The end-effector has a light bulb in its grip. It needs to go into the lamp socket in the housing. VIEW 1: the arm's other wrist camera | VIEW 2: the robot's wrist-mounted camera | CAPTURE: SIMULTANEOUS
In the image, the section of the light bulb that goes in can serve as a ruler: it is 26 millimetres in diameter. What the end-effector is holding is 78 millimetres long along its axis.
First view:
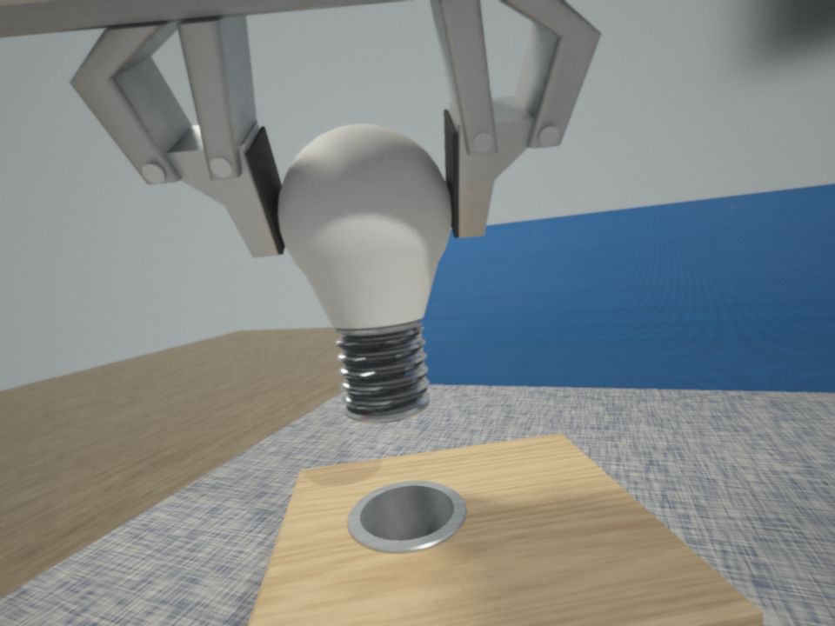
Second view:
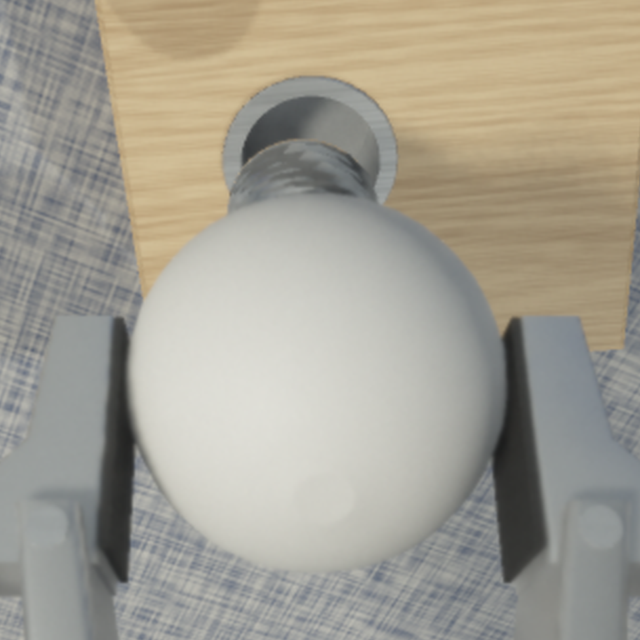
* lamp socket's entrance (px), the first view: x=406, y=510
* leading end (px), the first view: x=387, y=408
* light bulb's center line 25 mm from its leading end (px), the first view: x=378, y=323
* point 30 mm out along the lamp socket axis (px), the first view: x=396, y=411
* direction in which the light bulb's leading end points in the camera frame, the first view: [0.10, 0.99, 0.12]
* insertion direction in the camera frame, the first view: [0.10, 0.99, 0.12]
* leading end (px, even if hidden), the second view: x=301, y=207
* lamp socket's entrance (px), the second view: x=310, y=164
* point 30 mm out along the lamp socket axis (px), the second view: x=316, y=226
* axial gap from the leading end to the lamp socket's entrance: 30.1 mm
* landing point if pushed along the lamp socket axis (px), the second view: x=297, y=146
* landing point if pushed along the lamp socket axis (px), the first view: x=398, y=504

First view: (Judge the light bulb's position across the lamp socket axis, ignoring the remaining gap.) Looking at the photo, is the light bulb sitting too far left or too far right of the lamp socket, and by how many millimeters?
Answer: Too far left, 2.4 mm

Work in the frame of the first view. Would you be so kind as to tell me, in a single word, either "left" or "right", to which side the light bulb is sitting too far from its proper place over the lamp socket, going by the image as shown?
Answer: left

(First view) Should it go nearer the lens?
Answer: Yes

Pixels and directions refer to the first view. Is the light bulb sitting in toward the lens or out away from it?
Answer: out

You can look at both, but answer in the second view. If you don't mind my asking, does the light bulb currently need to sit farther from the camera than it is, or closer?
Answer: farther

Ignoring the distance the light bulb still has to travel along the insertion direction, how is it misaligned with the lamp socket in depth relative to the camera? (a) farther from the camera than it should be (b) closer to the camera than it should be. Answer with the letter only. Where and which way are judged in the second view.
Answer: b
